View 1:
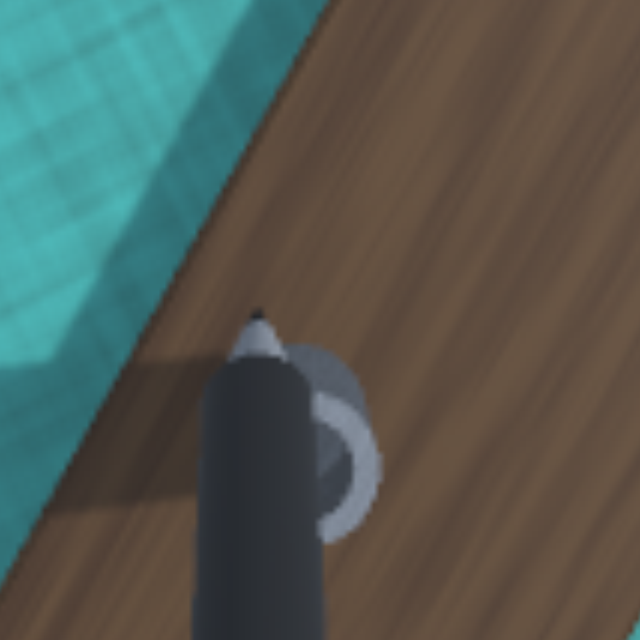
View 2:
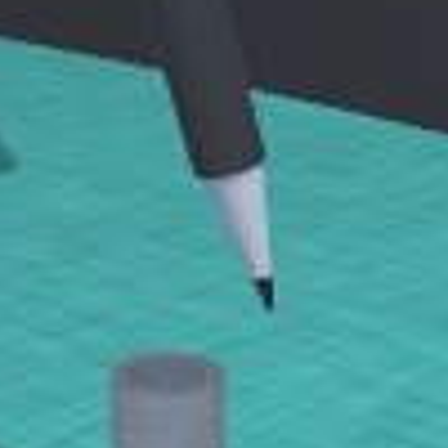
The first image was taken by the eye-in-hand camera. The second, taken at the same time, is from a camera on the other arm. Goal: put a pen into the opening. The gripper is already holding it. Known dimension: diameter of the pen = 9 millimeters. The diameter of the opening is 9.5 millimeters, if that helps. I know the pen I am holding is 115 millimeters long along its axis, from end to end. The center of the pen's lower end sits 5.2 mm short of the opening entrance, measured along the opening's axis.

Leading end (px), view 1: (257, 314)
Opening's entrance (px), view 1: (300, 469)
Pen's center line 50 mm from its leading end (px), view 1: (258, 581)
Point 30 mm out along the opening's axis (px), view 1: (305, 533)
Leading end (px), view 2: (270, 310)
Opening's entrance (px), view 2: (167, 373)
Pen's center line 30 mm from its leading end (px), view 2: (207, 83)
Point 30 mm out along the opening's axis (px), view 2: (163, 129)
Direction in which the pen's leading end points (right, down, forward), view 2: [0.29, 0.81, 0.51]
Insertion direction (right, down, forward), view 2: [0.03, 0.88, 0.47]
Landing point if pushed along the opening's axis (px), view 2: (270, 349)
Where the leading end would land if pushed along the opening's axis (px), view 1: (257, 307)
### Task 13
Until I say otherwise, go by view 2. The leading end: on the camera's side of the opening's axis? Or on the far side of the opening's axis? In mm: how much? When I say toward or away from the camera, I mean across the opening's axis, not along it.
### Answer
Far side, 7.9 mm
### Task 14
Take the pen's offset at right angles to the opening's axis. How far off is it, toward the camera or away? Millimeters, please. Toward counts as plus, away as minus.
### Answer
-7.9 mm
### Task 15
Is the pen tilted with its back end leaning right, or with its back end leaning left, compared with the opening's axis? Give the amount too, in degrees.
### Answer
Left, 15°
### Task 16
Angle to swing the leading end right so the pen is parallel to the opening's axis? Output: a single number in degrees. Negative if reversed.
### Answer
-15
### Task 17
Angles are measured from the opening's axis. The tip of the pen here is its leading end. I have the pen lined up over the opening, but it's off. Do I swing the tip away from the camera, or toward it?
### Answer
Toward the camera.
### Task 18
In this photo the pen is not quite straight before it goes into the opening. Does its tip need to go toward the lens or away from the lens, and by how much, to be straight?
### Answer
Toward the lens, 5°
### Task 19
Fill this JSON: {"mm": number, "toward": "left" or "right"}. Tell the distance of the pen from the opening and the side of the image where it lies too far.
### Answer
{"mm": 12.5, "toward": "right"}
